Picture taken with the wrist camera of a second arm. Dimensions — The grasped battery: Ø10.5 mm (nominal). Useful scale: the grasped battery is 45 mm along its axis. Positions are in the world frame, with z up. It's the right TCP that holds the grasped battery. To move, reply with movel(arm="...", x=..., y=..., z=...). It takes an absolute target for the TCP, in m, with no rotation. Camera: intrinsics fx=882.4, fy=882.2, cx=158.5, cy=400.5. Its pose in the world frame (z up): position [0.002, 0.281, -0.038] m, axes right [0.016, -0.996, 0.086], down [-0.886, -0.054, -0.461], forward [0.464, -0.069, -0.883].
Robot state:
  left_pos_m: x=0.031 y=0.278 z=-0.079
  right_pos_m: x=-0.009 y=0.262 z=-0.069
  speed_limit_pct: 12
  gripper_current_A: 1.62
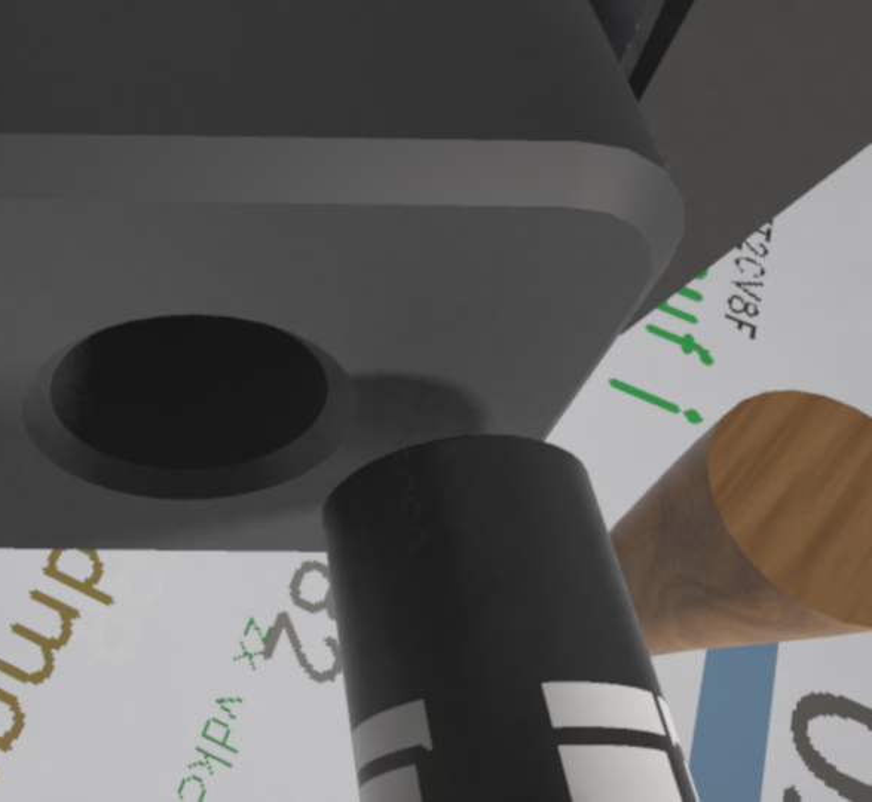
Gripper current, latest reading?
1.62 A
